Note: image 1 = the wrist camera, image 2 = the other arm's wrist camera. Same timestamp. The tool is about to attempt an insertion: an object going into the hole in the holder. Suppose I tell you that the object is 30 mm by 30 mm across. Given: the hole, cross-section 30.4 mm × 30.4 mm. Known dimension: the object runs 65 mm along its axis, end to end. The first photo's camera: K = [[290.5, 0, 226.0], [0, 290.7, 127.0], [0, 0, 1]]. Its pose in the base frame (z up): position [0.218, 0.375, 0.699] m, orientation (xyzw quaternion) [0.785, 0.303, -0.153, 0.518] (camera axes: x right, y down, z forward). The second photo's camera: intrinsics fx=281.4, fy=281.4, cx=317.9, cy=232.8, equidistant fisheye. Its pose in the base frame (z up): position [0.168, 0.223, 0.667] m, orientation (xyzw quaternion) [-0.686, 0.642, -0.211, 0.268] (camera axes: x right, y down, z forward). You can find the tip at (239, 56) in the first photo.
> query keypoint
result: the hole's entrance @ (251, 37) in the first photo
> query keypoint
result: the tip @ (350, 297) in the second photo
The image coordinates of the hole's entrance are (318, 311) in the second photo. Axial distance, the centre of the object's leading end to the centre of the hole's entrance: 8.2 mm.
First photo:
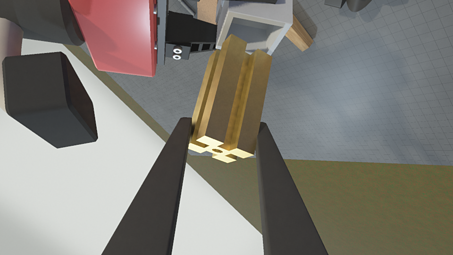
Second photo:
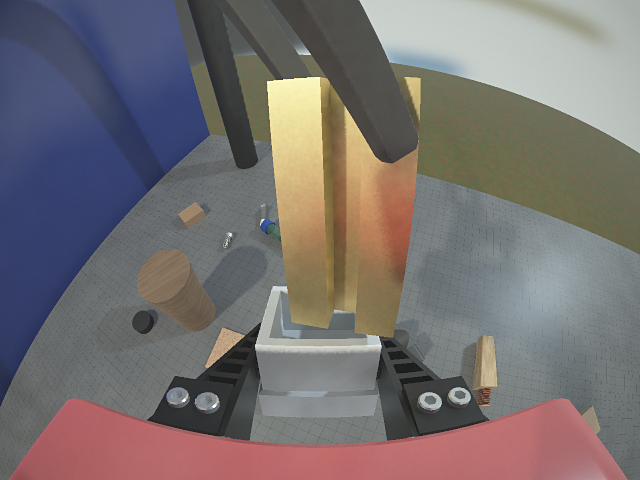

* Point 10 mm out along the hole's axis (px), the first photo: (250, 51)
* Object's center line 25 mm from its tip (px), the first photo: (231, 89)
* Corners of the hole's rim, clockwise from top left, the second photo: (280, 290), (356, 290), (367, 338), (269, 338)
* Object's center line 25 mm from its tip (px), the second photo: (352, 229)
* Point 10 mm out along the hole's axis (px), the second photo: (318, 287)
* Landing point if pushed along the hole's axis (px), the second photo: (349, 318)
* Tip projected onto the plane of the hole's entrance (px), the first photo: (240, 45)
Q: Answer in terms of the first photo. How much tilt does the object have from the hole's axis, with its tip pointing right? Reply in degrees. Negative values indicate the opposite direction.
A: 9
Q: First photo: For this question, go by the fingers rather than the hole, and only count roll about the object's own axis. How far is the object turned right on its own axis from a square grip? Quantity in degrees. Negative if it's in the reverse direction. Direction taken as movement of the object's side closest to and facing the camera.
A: 26
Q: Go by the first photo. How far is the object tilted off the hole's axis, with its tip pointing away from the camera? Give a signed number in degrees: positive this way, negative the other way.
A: 5
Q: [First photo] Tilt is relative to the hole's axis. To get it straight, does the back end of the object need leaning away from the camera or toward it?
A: Away from the camera
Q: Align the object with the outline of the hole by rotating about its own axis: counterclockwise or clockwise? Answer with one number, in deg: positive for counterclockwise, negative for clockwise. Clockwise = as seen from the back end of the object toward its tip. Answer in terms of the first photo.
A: 16
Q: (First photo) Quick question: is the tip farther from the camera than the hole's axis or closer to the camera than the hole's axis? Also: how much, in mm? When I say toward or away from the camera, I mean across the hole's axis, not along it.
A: 9.1 mm farther
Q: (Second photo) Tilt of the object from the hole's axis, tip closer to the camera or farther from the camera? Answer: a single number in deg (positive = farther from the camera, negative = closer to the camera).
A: 10
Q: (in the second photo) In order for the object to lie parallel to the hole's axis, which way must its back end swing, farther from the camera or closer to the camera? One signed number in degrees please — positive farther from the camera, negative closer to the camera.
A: 10
